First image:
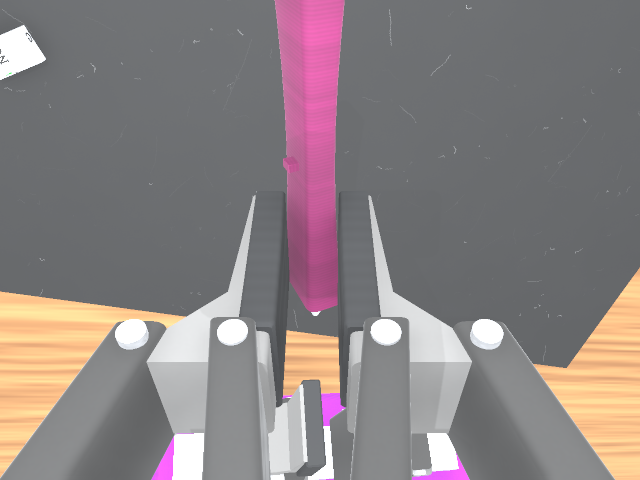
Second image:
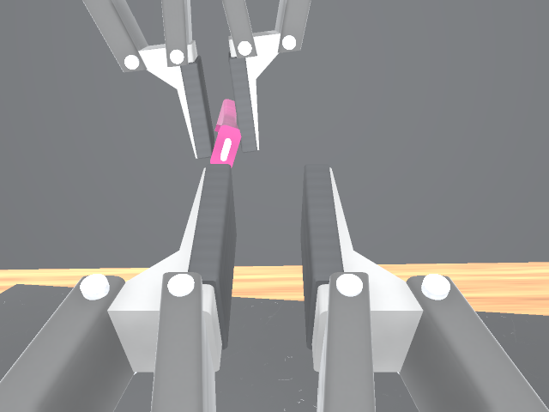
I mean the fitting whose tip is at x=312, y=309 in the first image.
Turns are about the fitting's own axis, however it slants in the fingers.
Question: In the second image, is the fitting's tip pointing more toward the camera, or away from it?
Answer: toward

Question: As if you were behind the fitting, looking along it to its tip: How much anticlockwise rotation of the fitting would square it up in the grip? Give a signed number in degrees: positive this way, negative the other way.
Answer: -25

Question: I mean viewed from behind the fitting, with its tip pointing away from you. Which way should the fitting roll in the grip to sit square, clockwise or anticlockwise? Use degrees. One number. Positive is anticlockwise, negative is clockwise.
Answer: -25
